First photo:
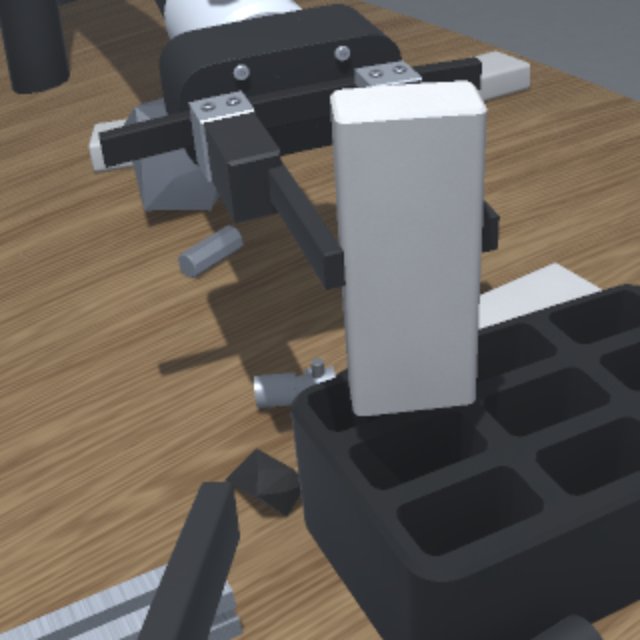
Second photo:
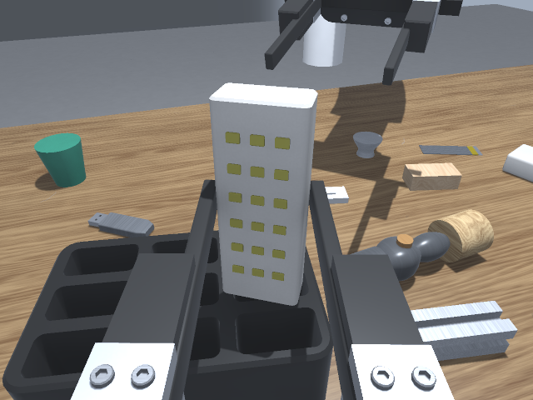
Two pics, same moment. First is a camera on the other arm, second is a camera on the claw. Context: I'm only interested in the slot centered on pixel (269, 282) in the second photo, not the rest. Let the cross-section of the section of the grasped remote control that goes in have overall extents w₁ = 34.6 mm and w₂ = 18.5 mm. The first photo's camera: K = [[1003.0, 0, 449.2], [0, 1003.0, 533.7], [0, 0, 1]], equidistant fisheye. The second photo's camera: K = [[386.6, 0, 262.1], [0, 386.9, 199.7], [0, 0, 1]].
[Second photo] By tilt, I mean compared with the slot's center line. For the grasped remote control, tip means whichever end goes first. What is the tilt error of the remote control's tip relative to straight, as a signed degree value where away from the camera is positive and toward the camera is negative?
-2.7°

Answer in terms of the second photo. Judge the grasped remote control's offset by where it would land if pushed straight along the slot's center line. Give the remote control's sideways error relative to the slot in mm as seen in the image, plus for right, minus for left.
-3.1 mm

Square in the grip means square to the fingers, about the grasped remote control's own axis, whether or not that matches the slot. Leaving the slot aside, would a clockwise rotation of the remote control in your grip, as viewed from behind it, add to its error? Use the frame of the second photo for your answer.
Yes

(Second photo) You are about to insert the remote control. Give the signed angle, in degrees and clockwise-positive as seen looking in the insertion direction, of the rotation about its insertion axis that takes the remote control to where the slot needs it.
-20.6°

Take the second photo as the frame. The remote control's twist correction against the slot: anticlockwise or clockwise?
The twist correction is anticlockwise.

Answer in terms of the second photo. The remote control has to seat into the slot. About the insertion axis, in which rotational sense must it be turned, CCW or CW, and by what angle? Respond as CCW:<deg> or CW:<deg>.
CCW:20.6

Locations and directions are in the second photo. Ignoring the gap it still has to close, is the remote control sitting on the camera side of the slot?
Yes
